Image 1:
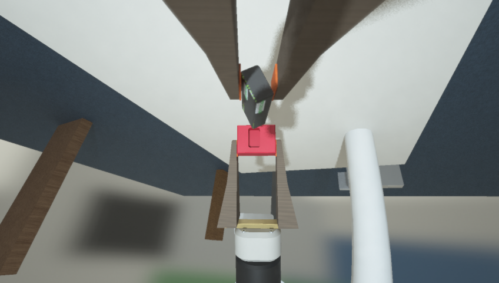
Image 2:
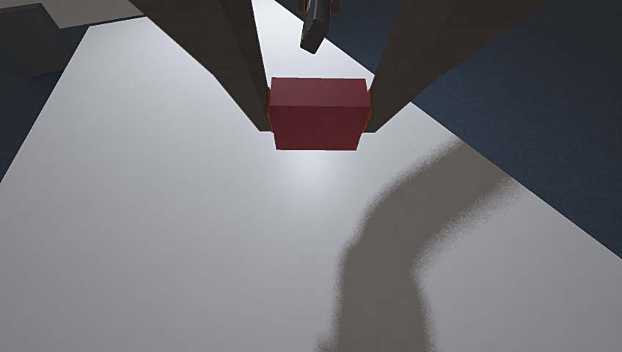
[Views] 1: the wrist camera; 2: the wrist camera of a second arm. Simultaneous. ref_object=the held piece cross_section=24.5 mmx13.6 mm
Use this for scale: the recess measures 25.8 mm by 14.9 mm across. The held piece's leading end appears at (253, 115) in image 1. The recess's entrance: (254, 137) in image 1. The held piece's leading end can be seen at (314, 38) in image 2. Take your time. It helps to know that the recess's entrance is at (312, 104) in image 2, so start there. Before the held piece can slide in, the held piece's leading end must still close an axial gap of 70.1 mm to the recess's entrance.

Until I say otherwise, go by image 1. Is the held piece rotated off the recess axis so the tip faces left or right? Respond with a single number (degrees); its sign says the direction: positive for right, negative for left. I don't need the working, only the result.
-5
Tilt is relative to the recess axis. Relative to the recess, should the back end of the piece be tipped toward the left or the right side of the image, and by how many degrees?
Toward the left side, 5 degrees
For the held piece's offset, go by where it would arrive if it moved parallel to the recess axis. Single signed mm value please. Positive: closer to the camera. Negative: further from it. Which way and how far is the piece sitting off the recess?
-3
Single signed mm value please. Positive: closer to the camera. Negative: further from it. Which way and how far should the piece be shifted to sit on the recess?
3
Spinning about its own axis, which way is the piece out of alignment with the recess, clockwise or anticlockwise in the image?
It's out anticlockwise.
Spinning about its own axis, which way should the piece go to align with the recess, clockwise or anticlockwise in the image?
It should go clockwise.
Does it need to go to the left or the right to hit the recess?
left
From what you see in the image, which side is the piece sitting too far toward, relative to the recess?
The right
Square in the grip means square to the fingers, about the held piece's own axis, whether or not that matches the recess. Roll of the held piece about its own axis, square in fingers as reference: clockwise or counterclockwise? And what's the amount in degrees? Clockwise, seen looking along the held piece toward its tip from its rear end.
Counterclockwise, 25°
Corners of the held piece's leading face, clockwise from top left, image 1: (242, 107), (254, 101), (265, 123), (252, 128)
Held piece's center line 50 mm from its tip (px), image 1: (256, 88)
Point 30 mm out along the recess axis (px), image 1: (253, 130)
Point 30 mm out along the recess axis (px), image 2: (311, 70)
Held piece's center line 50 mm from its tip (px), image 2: (317, 2)
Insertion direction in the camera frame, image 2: [0.01, 0.87, -0.49]
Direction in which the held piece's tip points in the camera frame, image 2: [-0.07, 0.87, -0.49]
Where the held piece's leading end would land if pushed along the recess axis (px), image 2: (315, 108)
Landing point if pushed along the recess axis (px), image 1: (255, 135)
